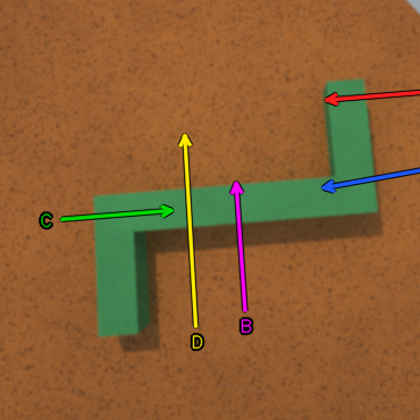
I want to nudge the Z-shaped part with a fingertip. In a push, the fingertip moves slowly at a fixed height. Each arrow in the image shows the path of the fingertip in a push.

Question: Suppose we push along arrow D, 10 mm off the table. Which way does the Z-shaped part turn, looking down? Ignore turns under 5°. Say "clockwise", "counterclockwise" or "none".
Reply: clockwise
